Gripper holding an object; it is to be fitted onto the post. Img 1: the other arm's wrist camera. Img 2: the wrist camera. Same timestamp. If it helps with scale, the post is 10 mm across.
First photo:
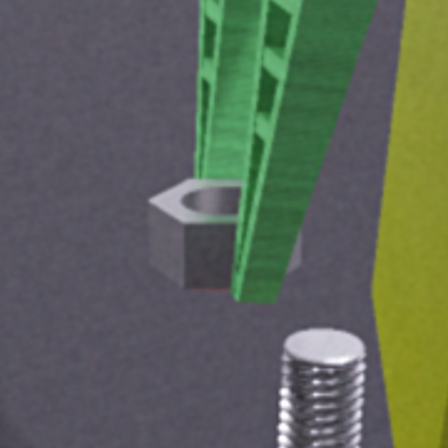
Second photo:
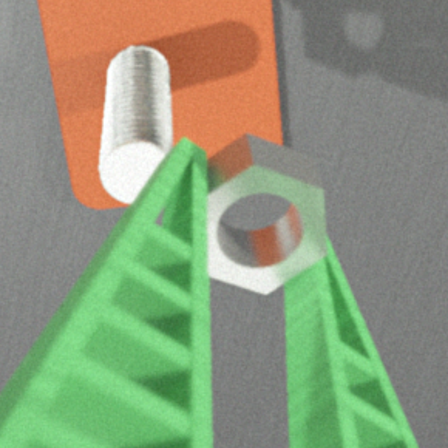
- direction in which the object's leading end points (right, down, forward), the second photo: [-0.11, -0.38, 0.92]
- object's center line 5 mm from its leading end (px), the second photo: [256, 215]
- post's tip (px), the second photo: [136, 174]

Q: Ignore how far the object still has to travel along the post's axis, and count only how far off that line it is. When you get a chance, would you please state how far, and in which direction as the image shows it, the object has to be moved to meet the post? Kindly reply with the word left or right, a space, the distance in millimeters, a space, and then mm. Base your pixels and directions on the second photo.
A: left 14.9 mm

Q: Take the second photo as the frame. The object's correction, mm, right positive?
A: -14.9 mm
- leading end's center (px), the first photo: [225, 266]

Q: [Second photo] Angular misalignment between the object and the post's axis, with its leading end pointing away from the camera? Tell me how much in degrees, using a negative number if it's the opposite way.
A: 1
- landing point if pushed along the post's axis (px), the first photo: [224, 314]
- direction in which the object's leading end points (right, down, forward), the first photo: [0.02, 0.90, 0.44]
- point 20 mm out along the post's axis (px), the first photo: [332, 183]
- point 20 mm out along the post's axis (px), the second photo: [133, 264]
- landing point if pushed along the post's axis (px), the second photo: [247, 169]

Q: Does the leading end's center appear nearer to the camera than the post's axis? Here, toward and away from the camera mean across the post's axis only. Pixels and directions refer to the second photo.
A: no

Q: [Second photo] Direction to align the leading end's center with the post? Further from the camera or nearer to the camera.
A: nearer
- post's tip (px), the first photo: [324, 344]
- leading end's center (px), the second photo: [252, 194]
